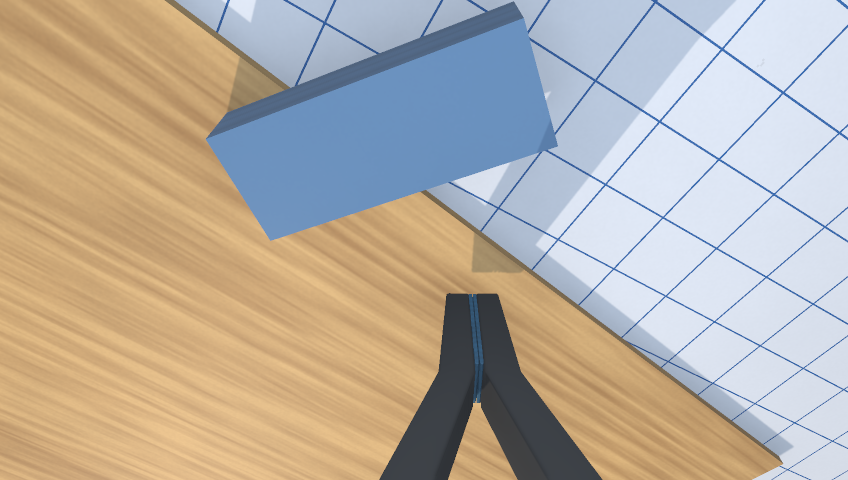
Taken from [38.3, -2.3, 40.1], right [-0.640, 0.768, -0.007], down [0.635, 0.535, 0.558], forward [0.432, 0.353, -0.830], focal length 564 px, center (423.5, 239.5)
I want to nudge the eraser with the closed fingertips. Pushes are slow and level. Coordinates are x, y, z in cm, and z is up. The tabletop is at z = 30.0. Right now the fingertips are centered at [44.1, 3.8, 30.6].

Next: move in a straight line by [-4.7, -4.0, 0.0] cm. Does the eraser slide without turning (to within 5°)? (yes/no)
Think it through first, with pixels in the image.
The push goes from [471, 313] to [484, 16].
In the image, it goes mostly up.
The center of mass is at [384, 128].
The push's line passes right of the center of mass.
Pushing up, right of the center of mass, turns it counterclockwise.
Answer: no
